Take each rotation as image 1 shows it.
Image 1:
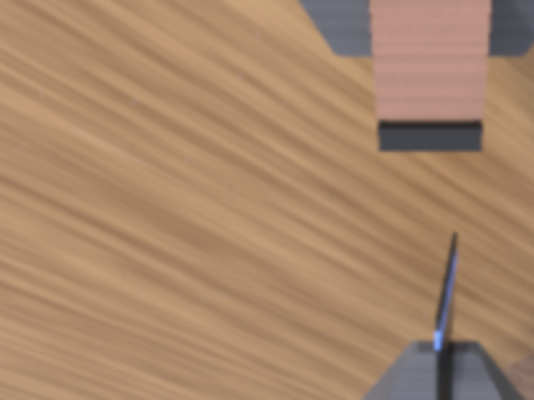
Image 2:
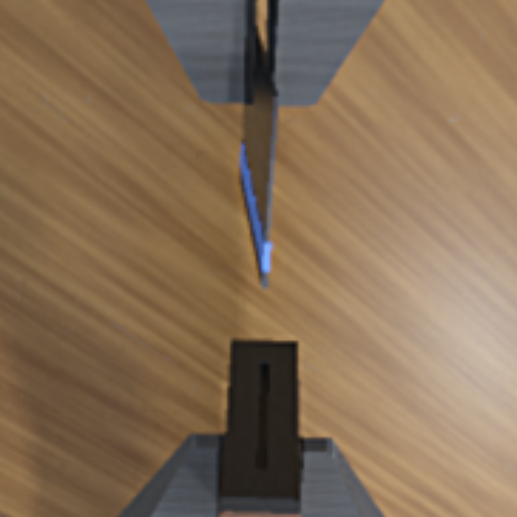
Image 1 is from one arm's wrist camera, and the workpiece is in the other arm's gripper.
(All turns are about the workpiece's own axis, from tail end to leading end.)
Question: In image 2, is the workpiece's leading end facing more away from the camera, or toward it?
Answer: away

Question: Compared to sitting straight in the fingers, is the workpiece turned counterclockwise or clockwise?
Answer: clockwise

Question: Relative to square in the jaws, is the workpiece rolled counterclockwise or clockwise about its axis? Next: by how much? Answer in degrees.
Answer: clockwise, 10 deg

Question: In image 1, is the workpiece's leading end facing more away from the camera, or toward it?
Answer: toward
